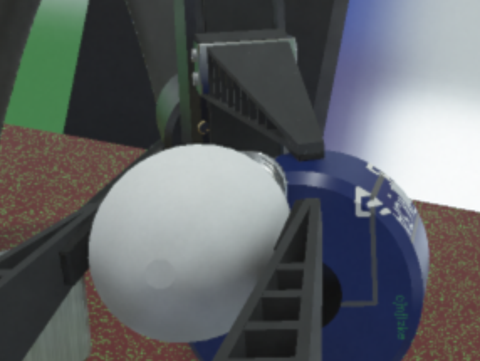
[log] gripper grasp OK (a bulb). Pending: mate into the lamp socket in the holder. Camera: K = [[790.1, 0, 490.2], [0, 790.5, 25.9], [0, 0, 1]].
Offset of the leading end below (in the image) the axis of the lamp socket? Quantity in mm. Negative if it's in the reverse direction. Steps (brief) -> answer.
Leading end at (250, 187), lamp socket at (302, 294)
Gap along the axis ≈ 2.9 mm
Pushed straight in, it lands at (253, 183)
Its miss has a component of 111.3 px toward the top of the picture
Scale that way ≈ 4.34 px/mm
Offset = 111.3 / 4.34 = 25.6 mm
Final answer: -25.6
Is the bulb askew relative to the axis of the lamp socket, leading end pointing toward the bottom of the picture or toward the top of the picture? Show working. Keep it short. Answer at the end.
Leading end at (250, 187)
50 mm back along its center line: (167, 266)
If it were straight, that would be at (157, 280)
The difference has a component of 13.1 px toward the top of the picture
At about 6.21 px/mm, that's 13.1 / 6.21 = 2.1 mm
Its back end leans asin(2.1 / 50) = 2° that way, so its leading end points toward the bottom of the picture
Final answer: down
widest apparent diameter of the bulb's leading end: 71 px
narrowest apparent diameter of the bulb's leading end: 69 px
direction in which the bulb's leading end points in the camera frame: [-0.05, -0.04, 1.00]
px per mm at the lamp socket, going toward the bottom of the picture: 4.3
